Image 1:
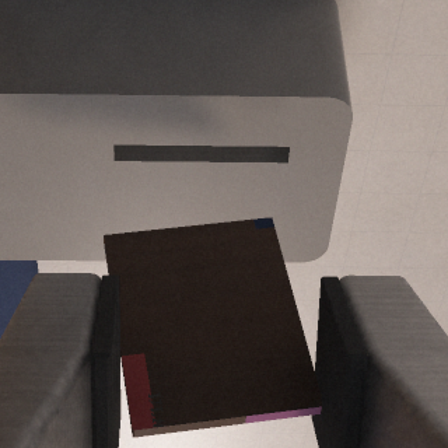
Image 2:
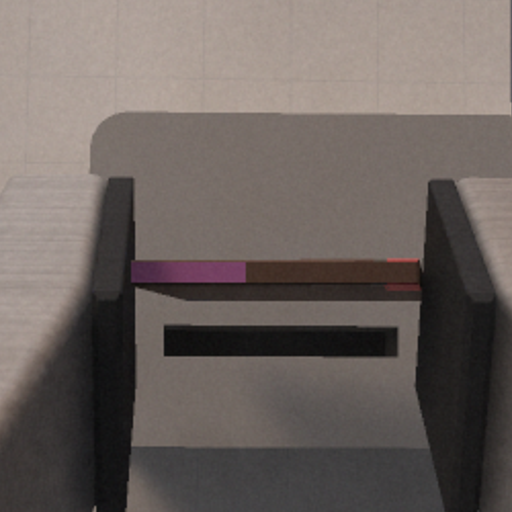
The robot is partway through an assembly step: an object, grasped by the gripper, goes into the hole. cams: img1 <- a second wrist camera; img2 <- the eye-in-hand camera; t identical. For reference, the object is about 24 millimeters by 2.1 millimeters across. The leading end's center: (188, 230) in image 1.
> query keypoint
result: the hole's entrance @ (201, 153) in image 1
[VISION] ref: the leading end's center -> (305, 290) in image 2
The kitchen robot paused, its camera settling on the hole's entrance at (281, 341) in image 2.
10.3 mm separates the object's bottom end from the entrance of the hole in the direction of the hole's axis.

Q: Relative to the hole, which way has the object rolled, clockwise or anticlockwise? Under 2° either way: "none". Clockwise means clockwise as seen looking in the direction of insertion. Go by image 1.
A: none

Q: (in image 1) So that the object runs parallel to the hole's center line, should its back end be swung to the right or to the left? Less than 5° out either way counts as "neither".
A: left

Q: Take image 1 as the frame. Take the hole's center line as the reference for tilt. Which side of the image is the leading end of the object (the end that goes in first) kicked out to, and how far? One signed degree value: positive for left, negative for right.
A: 9°

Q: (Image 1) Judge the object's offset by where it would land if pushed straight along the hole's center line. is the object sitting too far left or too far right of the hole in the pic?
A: too far left

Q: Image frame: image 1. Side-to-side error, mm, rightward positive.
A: -2.1 mm

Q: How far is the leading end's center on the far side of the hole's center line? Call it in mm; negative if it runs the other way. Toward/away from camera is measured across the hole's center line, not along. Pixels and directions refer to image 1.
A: 4.6
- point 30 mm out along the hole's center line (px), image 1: (204, 324)
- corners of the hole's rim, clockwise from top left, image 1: (113, 144), (290, 146), (288, 162), (114, 161)
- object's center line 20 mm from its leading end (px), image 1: (212, 344)
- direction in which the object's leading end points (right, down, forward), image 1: [-0.16, -0.77, 0.62]
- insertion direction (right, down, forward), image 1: [-0.01, -0.79, 0.61]
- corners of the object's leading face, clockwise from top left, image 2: (188, 280), (424, 279), (424, 300), (188, 301)
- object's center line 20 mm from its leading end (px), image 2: (286, 280)
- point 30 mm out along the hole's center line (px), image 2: (298, 328)
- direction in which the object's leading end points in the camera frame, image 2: [0.13, 0.11, 0.99]
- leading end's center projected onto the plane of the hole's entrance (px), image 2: (299, 297)
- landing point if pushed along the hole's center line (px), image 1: (187, 176)
